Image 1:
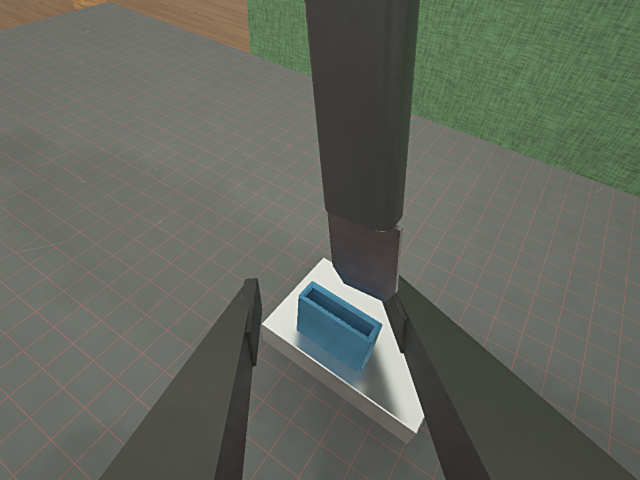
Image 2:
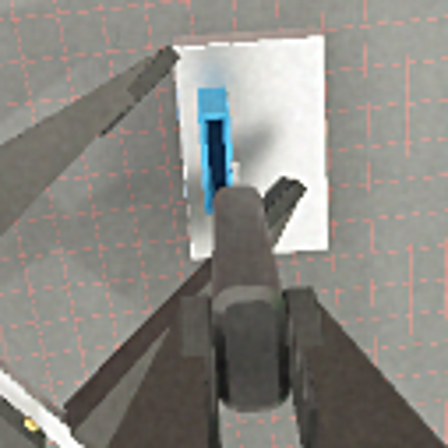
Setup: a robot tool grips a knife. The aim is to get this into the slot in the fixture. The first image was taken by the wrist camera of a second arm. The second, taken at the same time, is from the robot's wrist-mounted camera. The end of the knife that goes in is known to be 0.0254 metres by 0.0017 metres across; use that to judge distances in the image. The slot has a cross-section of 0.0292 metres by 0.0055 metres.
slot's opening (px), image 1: x=339, y=310
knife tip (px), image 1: x=363, y=291
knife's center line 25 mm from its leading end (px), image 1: x=363, y=242
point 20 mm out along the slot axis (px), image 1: x=346, y=279
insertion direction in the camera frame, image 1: [-0.07, 0.66, 0.75]
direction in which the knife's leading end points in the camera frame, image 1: [0.10, 0.72, 0.68]
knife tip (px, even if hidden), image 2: x=236, y=195
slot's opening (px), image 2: x=217, y=164
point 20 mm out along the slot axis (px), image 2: x=219, y=189
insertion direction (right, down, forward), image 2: [-0.05, -0.42, 0.91]
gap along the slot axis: 12.1 mm
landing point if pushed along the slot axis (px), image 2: x=234, y=180
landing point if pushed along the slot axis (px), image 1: x=358, y=309
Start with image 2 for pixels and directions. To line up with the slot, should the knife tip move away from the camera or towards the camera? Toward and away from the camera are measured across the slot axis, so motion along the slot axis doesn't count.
towards
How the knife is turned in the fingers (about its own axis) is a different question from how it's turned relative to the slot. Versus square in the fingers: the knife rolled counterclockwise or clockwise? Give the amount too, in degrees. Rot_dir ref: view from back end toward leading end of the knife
0°
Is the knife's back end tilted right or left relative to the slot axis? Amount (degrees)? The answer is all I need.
1° left
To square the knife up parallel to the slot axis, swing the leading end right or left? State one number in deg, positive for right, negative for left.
-1
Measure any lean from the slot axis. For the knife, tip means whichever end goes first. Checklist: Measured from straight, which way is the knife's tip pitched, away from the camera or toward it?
The tip is pitched 11° away from the camera.
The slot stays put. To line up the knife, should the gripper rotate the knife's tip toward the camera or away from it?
Rotate the tip 11° toward the camera.
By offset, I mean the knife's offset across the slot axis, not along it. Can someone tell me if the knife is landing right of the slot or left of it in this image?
It's landing right of it.
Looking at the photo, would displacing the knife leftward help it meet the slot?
Yes
